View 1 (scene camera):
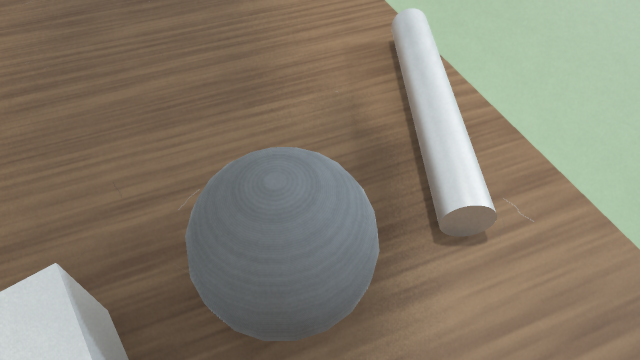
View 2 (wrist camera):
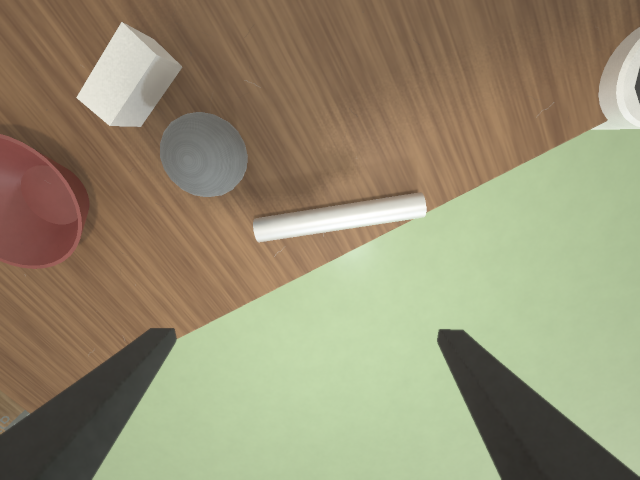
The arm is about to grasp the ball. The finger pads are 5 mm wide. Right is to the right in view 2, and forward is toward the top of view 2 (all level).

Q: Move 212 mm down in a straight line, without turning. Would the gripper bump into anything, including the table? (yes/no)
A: no
